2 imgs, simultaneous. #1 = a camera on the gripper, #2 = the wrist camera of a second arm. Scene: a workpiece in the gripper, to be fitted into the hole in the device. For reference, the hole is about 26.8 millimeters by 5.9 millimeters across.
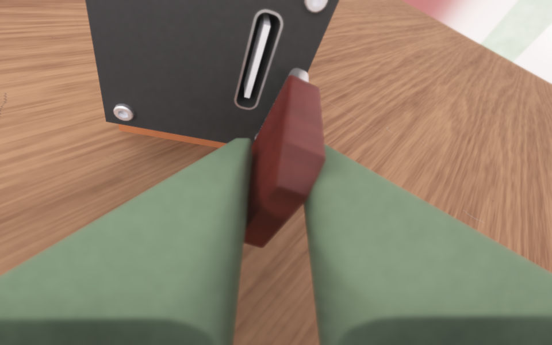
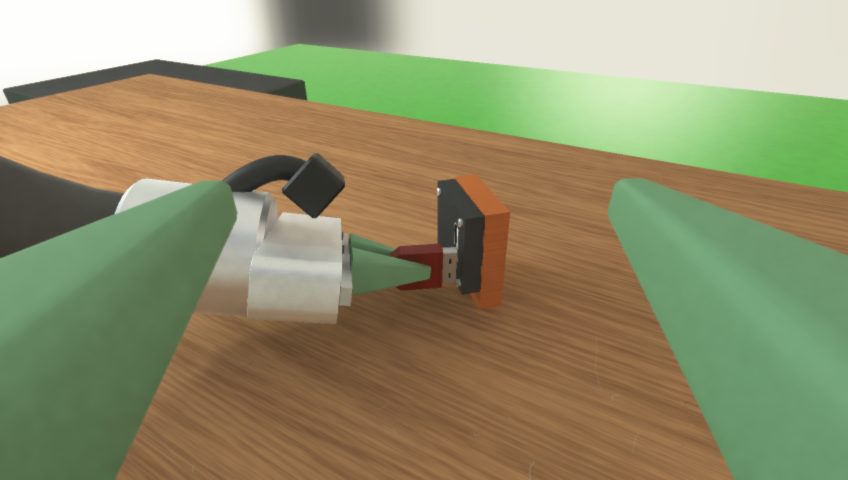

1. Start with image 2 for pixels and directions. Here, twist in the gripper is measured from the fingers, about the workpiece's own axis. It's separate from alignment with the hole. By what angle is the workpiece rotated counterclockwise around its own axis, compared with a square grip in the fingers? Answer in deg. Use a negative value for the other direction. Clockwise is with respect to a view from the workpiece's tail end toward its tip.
-25
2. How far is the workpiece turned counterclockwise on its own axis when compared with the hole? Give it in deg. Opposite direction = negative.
-6
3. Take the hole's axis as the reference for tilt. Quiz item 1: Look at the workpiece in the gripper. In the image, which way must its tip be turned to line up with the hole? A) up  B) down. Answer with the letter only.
A
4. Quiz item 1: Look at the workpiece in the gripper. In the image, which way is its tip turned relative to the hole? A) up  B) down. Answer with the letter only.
B
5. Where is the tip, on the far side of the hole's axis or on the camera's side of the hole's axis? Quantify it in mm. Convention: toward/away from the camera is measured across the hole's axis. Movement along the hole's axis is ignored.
Camera's side, 3.0 mm
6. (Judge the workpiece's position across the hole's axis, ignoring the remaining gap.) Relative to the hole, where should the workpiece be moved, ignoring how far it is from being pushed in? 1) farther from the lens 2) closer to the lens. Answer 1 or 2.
1
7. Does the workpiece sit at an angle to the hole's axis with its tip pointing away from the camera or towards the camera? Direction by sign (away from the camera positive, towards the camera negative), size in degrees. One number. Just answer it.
-7
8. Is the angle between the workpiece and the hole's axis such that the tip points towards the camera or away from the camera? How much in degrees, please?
Towards, 7°
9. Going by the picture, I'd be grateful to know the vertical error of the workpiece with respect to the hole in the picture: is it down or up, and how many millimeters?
Down, 13.0 mm
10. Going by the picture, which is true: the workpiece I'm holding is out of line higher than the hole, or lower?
lower
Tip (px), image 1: x=281, y=108
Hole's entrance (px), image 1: x=256, y=66
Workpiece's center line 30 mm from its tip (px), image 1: x=273, y=184
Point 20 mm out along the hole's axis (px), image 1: x=259, y=111
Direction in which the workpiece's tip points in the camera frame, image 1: [0.07, -0.72, 0.69]
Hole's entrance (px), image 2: x=455, y=243
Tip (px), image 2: x=455, y=265
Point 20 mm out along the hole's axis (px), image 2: x=424, y=248
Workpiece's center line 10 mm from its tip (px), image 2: x=439, y=266
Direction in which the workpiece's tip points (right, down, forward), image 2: [0.99, -0.06, 0.09]
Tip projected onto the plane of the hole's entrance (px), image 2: x=460, y=264
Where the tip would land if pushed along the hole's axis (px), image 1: x=280, y=102
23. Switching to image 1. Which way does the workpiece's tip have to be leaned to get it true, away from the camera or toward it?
Toward
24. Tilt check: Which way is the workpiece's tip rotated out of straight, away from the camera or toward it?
The tip is rotated 4° away from the camera.
